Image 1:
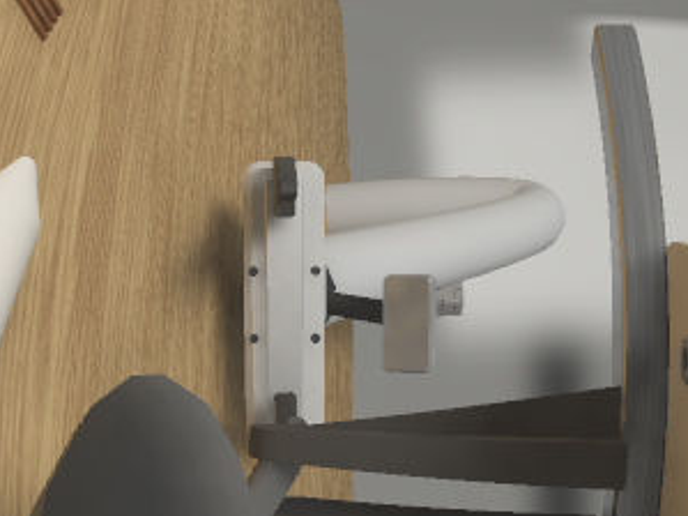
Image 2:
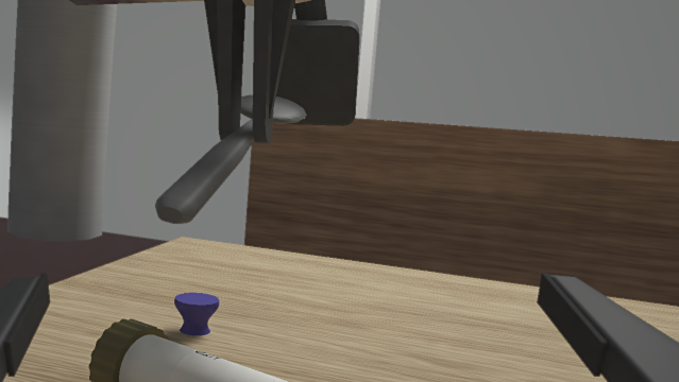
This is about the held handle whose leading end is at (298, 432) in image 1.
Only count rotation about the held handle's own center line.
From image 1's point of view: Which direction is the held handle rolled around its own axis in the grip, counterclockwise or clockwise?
Counterclockwise
